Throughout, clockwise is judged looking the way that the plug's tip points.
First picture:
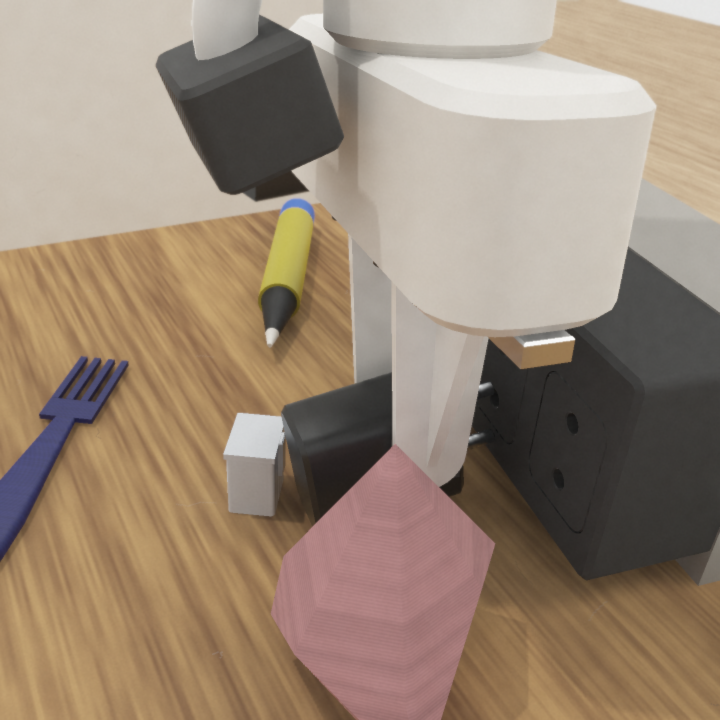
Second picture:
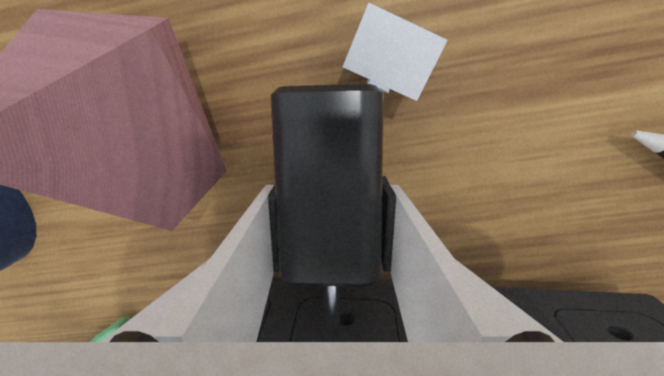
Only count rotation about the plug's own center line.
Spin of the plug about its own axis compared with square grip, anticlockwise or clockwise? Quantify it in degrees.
4° clockwise
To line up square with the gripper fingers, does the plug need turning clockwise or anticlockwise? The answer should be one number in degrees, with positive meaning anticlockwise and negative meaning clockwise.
4
